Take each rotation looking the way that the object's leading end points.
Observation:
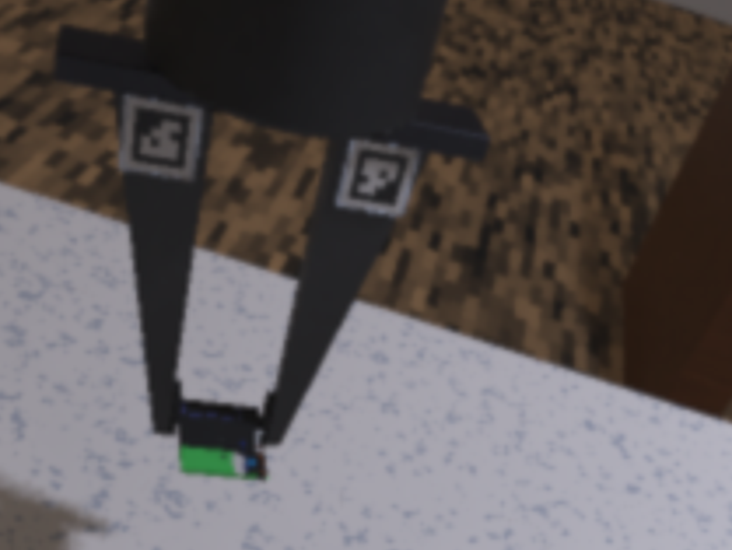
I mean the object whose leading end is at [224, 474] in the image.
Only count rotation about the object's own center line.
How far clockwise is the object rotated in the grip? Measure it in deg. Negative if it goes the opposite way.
0
